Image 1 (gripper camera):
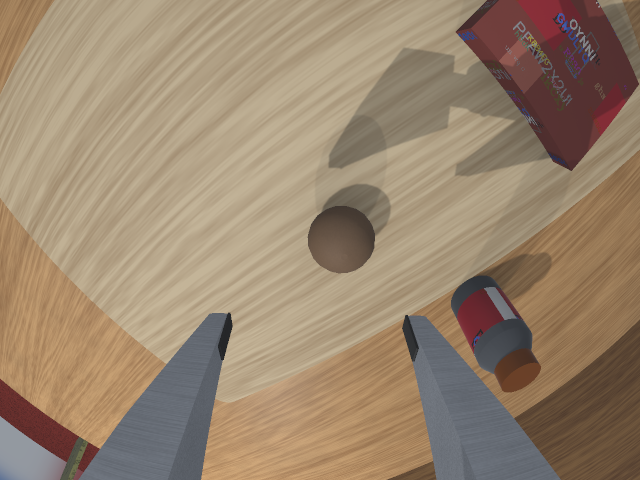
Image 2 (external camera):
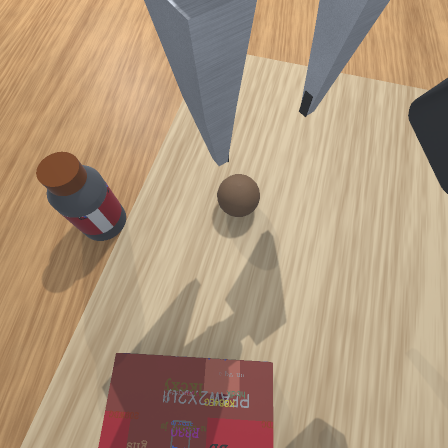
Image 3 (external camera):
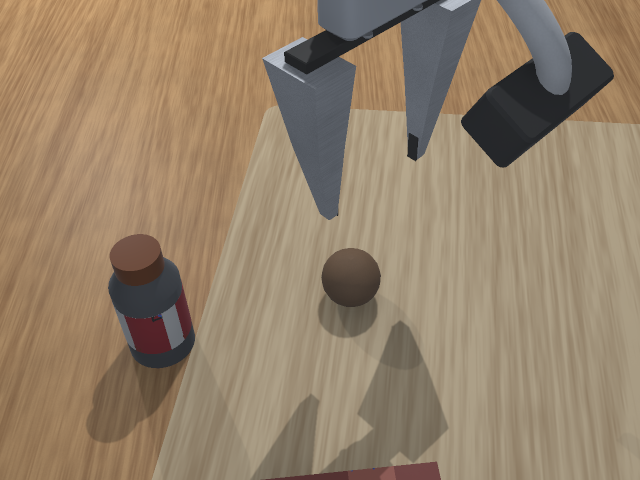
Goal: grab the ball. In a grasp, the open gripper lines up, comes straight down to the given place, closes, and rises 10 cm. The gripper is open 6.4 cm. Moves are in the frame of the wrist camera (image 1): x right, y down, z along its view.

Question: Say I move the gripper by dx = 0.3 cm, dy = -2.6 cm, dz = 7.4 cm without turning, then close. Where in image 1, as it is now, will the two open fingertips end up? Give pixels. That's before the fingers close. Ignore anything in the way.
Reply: [268, 244] and [377, 247]

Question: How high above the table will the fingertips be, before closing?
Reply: 1.5 cm

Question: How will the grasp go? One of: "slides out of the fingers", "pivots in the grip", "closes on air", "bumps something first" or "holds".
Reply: holds

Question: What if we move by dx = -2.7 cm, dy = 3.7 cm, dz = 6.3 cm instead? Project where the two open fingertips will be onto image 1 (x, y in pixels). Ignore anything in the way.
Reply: [218, 353] and [326, 357]

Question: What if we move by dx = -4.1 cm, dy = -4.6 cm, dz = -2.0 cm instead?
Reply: [106, 191] and [288, 188]

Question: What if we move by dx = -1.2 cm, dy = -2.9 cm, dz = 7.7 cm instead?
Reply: [245, 240] and [352, 242]

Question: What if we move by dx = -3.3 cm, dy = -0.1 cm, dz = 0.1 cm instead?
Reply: [154, 311] and [315, 320]

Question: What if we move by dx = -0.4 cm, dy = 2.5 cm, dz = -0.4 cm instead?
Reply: [224, 385] and [393, 387]

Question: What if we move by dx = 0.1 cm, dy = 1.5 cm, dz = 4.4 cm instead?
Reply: [256, 327] and [382, 329]

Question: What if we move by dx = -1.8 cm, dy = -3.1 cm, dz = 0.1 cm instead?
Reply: [185, 235] and [356, 238]
